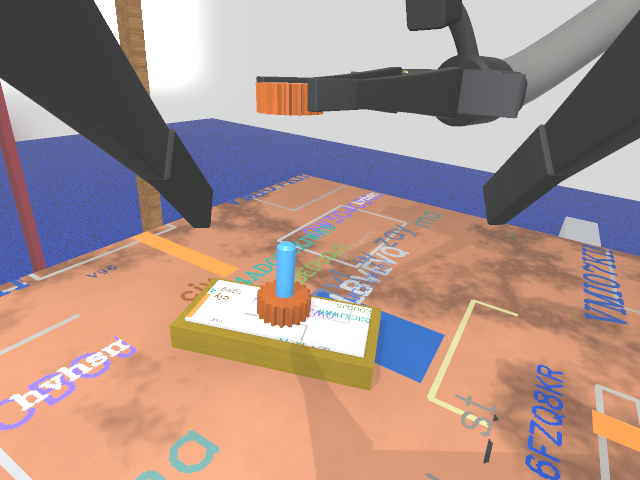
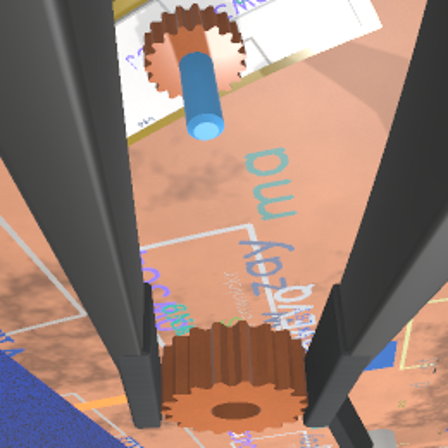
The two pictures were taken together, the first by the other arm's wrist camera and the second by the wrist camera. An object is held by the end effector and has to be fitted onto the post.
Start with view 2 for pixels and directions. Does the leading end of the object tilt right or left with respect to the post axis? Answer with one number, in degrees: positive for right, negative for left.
4.1
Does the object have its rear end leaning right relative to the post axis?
no
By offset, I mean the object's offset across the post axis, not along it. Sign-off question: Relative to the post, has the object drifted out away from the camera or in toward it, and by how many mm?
Out away from the camera, 1 mm
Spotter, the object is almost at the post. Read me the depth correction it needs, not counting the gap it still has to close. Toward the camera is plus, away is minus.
+1 mm
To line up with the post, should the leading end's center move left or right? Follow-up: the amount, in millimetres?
right, 1 mm
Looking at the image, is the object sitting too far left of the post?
Yes
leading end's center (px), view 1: (290, 112)
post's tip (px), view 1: (286, 243)
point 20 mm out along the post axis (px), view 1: (288, 209)
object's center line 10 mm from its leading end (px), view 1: (290, 89)
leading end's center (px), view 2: (233, 355)
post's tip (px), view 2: (206, 131)
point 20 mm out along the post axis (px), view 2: (214, 183)
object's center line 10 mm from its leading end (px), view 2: (235, 398)
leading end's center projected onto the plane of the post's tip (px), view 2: (203, 134)
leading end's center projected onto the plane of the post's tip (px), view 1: (284, 244)
